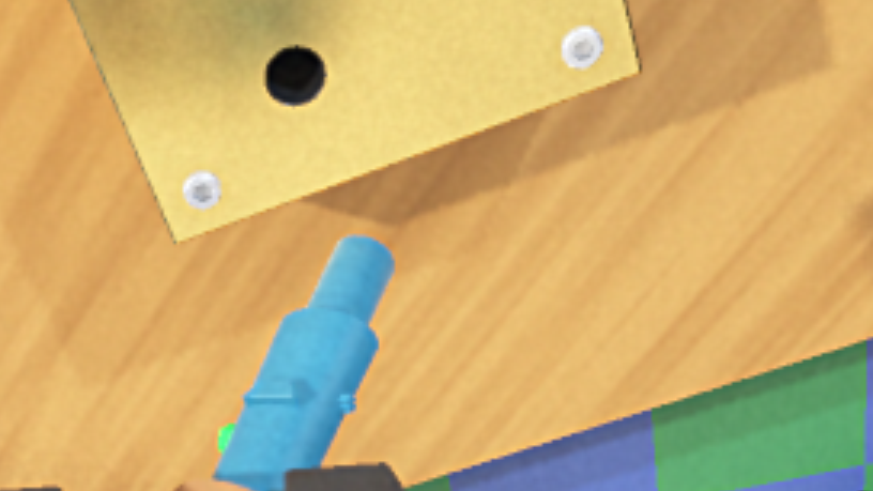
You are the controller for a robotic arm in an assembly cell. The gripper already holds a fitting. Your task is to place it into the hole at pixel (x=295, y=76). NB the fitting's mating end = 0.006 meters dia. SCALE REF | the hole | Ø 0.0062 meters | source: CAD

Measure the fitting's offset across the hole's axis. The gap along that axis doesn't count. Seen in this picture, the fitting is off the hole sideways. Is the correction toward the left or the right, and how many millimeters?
Toward the left, 4 mm
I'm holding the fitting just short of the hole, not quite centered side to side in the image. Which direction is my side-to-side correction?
Leftward.
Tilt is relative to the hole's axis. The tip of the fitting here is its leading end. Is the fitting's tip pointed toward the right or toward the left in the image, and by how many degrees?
Toward the right, 28°
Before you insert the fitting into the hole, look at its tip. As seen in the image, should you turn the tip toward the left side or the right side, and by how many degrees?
The left side, 28 degrees
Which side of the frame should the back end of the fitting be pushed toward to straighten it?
Right
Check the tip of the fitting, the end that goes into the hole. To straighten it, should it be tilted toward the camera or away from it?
Away from it
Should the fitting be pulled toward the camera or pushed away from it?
pulled
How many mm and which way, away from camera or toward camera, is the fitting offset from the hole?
6 mm away from the camera.
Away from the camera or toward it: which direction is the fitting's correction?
Toward the camera.
